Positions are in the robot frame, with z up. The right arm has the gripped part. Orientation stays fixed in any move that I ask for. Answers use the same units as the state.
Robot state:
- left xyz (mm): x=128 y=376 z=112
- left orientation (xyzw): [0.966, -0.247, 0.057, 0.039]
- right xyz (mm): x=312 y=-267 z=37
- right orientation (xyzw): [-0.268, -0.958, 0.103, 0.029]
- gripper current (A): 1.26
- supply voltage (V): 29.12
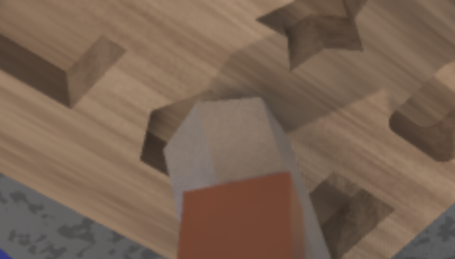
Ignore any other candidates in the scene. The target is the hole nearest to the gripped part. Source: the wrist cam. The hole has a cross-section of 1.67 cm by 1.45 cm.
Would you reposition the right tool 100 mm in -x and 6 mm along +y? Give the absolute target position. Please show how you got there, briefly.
Now at x=312 y=-267 z=37
Move by x=-100 y=6 z=0
x: 312 - 100 = 212
y: -267 + 6 = -261
z: 37 + 0 = 37
So: x=212 y=-261 z=37

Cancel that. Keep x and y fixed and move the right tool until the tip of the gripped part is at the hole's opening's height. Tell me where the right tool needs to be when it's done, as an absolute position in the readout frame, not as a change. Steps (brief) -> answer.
Now at x=312 y=-267 z=37
Move by x=0 y=0 z=-6
x: 312 + 0 = 312
y: -267 + 0 = -267
z: 37 - 6 = 31
So: x=312 y=-267 z=31
